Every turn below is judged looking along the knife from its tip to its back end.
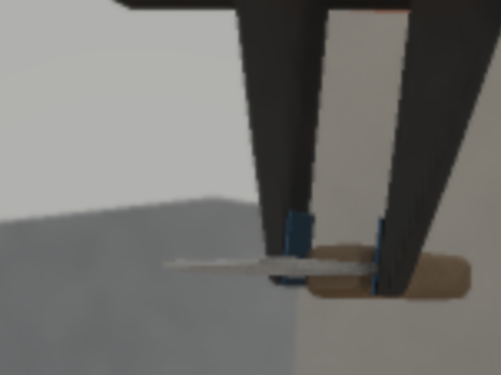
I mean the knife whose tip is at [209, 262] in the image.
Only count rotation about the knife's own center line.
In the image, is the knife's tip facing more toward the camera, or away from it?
toward
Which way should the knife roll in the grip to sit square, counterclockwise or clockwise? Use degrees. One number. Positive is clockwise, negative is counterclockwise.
7
